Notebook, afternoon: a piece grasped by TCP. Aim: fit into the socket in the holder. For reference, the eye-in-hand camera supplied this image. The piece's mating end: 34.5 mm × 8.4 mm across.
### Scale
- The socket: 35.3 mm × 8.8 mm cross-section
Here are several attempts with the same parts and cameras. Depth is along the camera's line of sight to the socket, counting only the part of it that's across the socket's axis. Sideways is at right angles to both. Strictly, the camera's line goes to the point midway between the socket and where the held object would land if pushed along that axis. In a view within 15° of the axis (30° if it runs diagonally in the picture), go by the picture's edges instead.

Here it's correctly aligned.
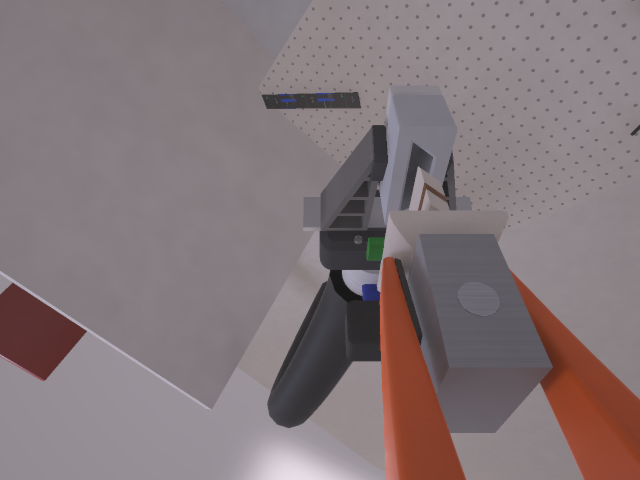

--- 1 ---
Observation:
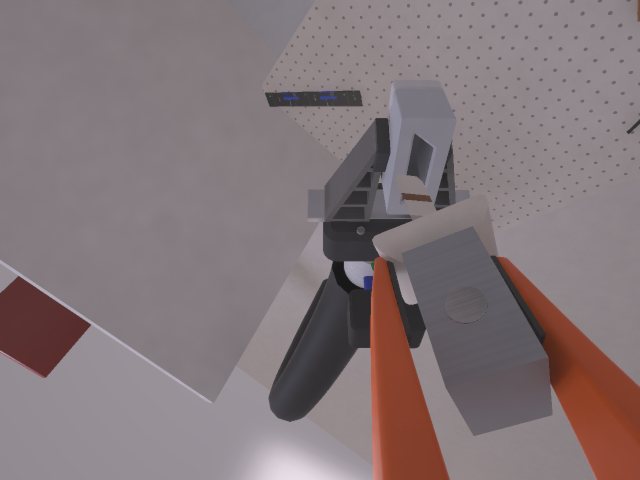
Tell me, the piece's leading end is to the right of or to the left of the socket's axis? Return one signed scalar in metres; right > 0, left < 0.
-0.0039

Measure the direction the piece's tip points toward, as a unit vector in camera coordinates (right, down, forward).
[-0.12, -0.71, 0.69]

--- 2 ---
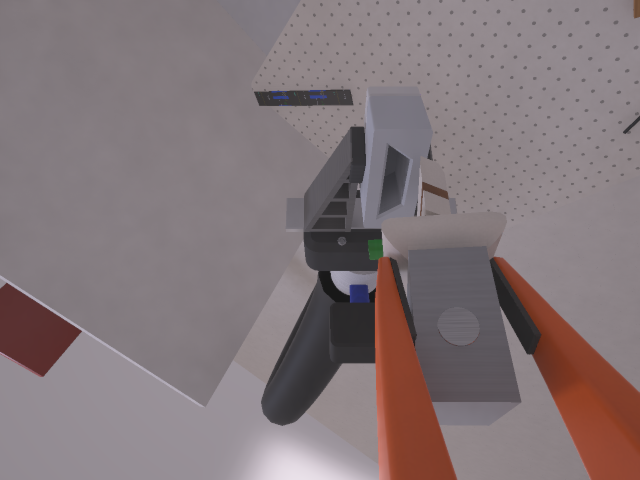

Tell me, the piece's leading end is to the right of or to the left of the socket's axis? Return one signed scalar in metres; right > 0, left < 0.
0.0125

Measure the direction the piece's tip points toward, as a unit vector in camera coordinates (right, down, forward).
[0.03, -0.86, 0.51]

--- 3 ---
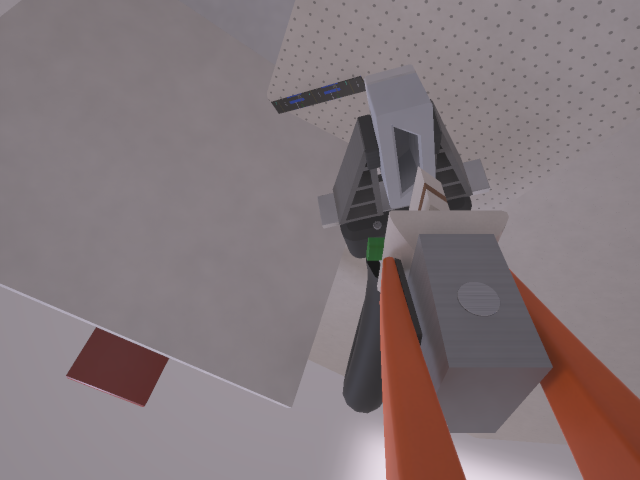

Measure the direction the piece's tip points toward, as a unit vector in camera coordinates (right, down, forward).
[0.00, -0.72, 0.69]

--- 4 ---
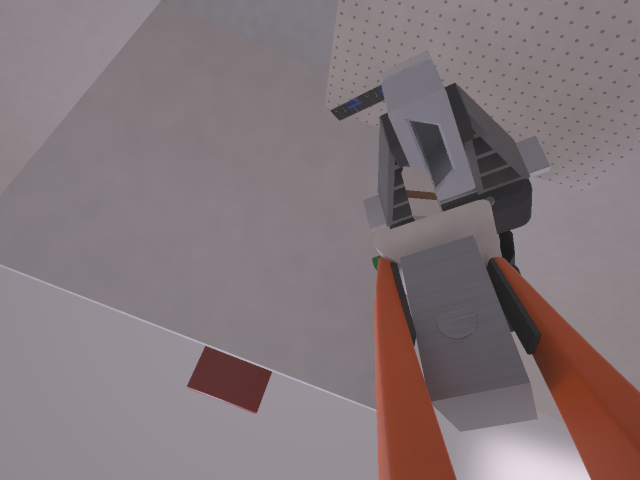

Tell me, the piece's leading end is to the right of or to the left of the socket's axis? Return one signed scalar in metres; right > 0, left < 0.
-0.0081

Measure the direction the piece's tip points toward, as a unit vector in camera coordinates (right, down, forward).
[-0.07, -0.80, 0.60]

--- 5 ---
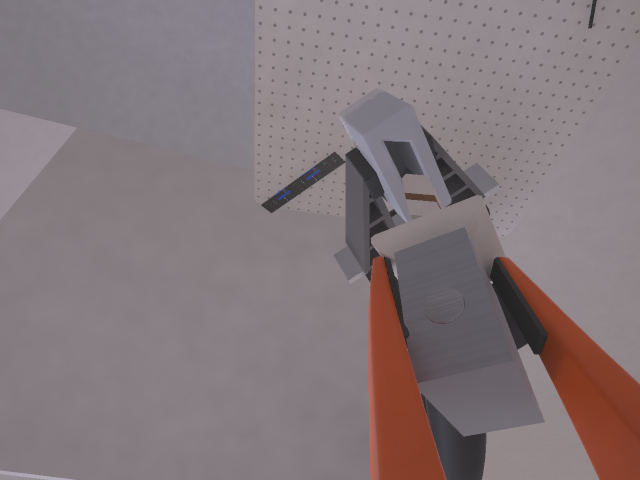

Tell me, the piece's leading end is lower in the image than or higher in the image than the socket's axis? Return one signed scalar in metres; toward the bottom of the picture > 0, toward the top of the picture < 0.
0.0027

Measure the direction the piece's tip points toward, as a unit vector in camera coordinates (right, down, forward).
[0.00, -0.72, 0.69]

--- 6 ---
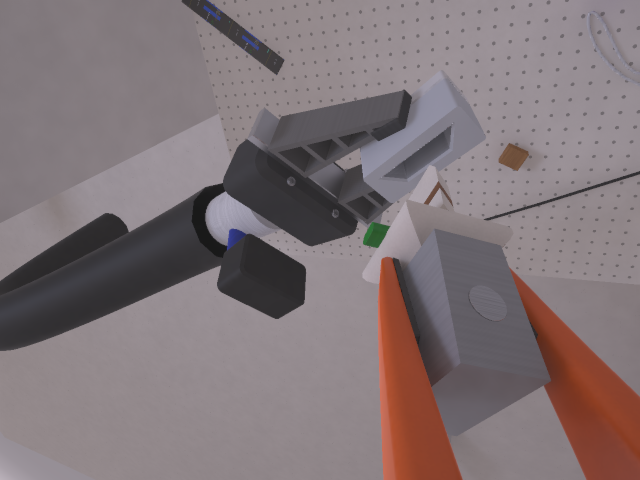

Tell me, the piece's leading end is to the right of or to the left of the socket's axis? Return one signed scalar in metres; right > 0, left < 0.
-0.0038

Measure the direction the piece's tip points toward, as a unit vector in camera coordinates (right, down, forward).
[0.05, -0.73, 0.68]

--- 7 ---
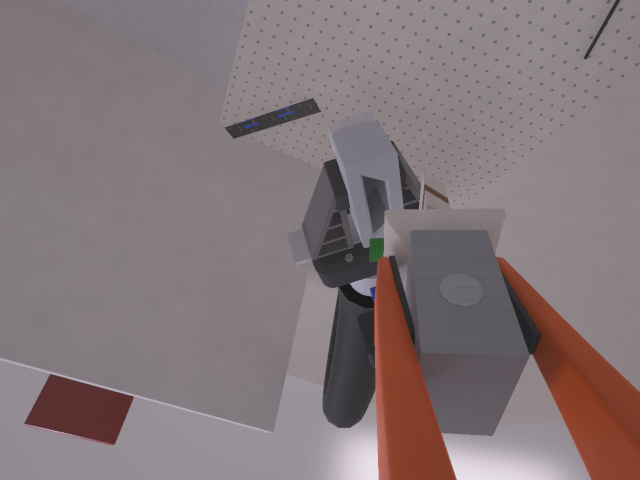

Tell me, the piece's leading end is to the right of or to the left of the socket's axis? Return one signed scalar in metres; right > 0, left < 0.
0.0187

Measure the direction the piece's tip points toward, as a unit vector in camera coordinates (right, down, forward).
[0.09, -0.68, 0.73]
